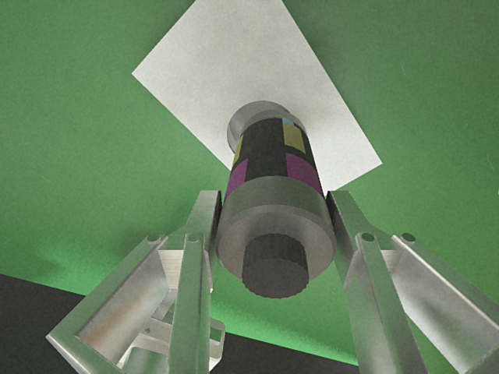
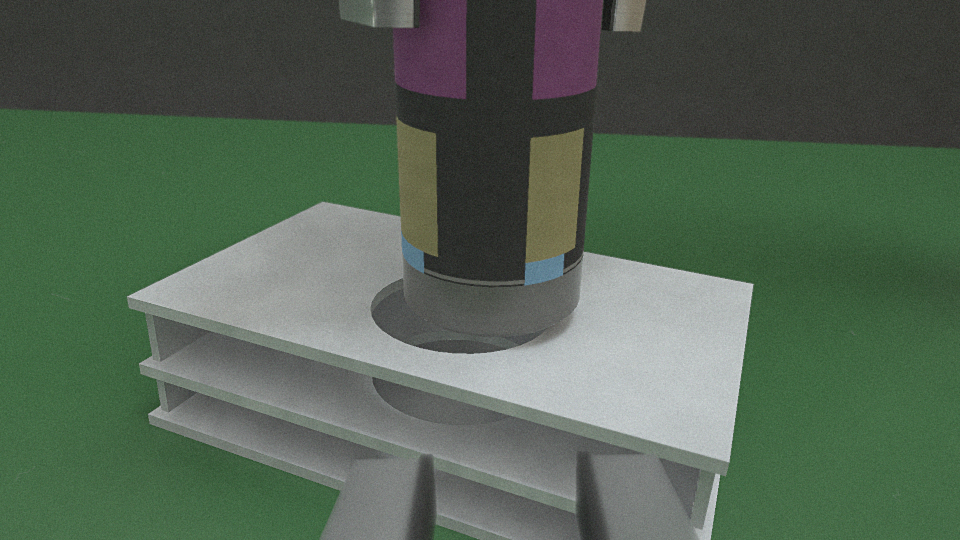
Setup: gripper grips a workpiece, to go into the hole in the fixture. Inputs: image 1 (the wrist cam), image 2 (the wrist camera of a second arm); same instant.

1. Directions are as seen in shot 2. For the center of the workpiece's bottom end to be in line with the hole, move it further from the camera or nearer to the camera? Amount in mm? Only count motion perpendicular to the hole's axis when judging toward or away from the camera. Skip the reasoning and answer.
Nearer, 1.0 mm

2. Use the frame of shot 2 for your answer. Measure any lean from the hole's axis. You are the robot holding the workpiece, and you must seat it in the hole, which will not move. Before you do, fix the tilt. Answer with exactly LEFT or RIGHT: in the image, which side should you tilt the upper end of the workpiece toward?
RIGHT

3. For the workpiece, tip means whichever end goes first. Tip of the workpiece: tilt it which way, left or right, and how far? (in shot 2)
2° to the left
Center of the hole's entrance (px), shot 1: x=262, y=136
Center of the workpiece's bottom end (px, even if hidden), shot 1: x=272, y=142
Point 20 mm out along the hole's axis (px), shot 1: x=262, y=148
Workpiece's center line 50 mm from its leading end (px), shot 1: x=273, y=180
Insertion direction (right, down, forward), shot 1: [0.02, -0.58, 0.81]
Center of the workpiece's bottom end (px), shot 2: x=491, y=296
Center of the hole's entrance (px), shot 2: x=461, y=307
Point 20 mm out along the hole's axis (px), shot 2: x=464, y=244
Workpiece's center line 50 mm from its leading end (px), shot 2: x=495, y=128
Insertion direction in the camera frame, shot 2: [-0.04, 0.91, 0.41]
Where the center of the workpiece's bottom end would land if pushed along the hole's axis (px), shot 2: x=491, y=306
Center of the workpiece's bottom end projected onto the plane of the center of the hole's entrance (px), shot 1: x=272, y=140

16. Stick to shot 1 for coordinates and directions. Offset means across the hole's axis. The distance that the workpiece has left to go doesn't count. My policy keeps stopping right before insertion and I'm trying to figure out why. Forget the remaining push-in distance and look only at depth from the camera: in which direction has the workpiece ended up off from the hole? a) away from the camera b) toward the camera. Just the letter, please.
a

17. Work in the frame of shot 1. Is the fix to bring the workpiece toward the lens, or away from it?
Toward the lens, 4.1 mm.
